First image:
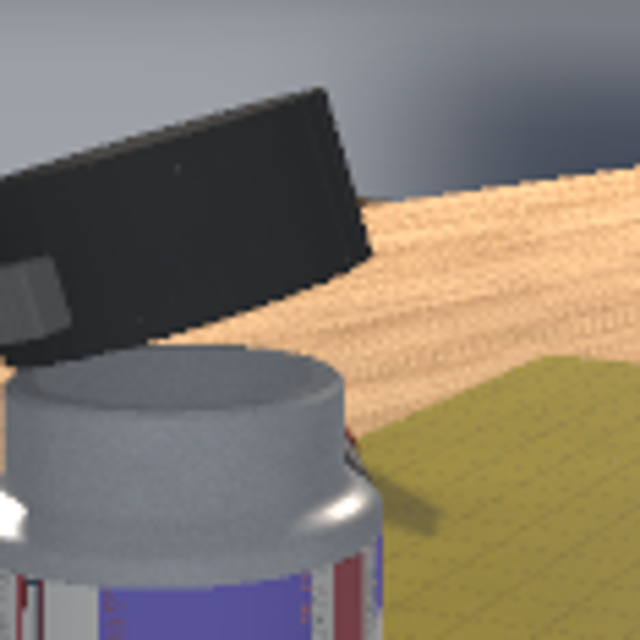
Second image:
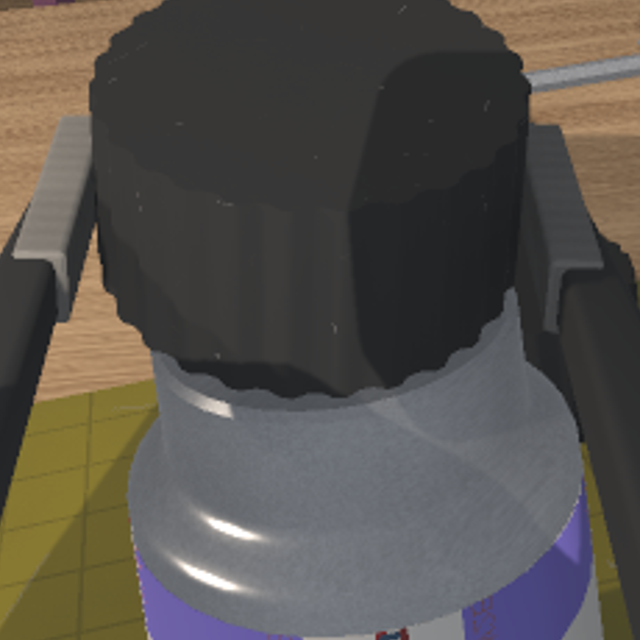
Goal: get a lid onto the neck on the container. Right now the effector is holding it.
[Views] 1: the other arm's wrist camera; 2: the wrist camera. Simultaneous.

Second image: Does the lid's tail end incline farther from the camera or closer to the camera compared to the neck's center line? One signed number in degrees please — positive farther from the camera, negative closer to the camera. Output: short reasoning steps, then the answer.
If it were straight, the lid would be seen about 66° from end-on
It's seen about 51° from end-on
Its tail end leans 66 - 51 = 15° closer to the camera, so its bottom points farther from the camera
So: -15
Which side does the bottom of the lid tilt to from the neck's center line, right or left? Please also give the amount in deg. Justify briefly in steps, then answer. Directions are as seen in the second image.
Bottom at (307, 236)
20 mm back along its center line: (309, 113)
If it were straight, that would be at (288, 97)
The difference has a component of 18.5 px right
At about 7.43 px/mm, that's 18.5 / 7.43 = 2.5 mm
Its tail end leans asin(2.5 / 20) = 7° that way, so its bottom points left
So: Left, 7°
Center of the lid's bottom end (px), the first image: (191, 307)
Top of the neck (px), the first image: (176, 375)
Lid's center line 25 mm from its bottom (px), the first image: (143, 148)
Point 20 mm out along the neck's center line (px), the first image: (176, 244)
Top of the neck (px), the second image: (332, 308)
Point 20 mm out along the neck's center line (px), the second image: (313, 170)
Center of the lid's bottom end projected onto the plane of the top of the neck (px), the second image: (317, 306)
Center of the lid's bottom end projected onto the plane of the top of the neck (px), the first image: (191, 373)
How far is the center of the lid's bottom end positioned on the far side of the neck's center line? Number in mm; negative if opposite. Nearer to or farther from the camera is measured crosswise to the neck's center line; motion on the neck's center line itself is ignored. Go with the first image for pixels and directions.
0.9
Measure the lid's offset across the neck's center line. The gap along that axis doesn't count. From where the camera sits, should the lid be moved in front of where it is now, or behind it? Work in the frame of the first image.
in front
